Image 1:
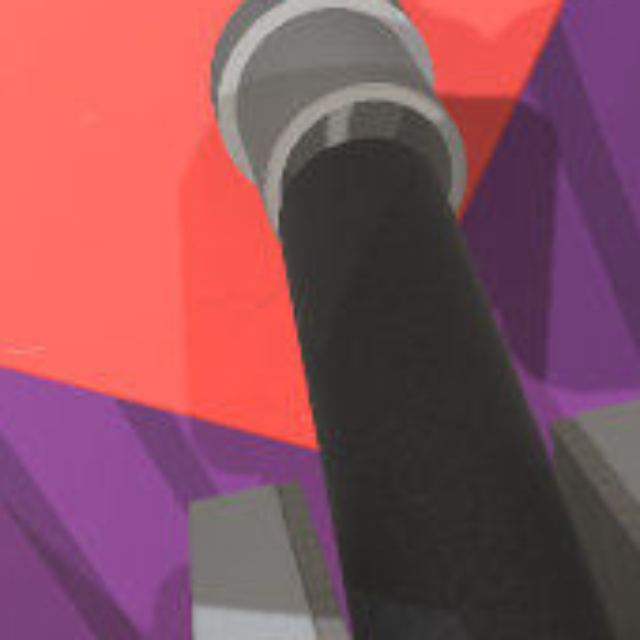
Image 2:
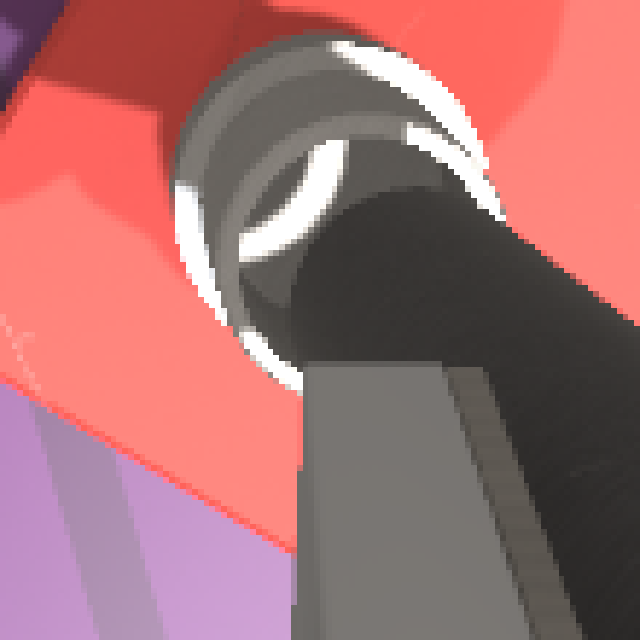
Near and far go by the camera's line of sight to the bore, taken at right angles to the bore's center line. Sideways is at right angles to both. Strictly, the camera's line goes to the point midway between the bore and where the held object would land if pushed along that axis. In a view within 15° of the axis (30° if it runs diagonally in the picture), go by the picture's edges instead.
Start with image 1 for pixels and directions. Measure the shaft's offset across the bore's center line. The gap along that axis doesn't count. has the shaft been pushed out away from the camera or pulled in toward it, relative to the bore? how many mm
pulled in toward the camera, 2 mm

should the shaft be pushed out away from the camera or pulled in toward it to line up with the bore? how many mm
pushed out away from the camera, 2 mm

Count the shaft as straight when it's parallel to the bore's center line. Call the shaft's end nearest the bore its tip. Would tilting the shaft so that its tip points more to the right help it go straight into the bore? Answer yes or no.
no

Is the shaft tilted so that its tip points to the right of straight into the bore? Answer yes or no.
yes

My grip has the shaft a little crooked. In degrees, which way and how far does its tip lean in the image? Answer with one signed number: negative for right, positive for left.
-4°

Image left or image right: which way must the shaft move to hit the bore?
Image right

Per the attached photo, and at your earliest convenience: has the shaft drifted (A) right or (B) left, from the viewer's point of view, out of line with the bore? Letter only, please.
B

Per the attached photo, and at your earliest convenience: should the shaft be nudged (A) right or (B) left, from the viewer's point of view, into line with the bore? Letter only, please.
A
